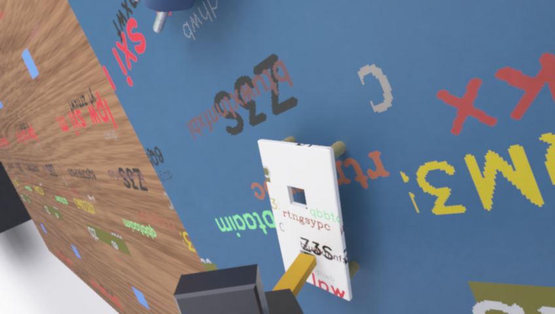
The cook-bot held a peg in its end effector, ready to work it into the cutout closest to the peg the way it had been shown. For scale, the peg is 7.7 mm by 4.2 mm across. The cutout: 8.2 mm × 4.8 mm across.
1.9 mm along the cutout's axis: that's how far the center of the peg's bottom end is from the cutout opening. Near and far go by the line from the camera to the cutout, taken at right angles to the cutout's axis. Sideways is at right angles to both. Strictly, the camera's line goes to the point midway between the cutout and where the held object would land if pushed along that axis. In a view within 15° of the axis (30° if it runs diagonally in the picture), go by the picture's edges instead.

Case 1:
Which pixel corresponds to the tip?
(308,257)
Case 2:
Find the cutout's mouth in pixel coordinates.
(307,257)
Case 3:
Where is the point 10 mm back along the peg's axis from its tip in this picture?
(298,273)
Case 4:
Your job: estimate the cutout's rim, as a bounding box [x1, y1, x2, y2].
[299, 250, 316, 264]
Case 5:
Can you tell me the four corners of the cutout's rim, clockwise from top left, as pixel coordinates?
(299,250), (314,255), (316,264), (301,258)
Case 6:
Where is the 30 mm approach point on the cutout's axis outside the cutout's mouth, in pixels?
(261,302)
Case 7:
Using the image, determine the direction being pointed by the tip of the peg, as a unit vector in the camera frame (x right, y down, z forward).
[0.50, -0.39, 0.77]
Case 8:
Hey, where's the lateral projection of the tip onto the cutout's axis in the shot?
(305,259)
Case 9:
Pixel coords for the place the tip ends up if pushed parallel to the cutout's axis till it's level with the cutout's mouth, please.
(311,255)
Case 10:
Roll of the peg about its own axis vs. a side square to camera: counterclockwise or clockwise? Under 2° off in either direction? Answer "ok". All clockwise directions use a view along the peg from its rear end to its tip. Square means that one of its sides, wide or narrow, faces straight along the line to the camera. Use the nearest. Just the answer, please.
counterclockwise
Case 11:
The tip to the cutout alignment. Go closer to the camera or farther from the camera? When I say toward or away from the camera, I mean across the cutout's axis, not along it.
farther
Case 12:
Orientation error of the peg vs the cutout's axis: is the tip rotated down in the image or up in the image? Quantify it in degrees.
8° up
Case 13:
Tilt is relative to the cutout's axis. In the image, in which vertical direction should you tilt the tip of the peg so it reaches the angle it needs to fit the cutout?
Down
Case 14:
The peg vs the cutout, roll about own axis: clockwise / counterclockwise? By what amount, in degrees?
0°
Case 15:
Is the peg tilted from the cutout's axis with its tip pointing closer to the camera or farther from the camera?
farther
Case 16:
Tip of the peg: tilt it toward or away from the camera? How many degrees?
Toward, 7°
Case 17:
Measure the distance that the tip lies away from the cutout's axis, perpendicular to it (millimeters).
2.9
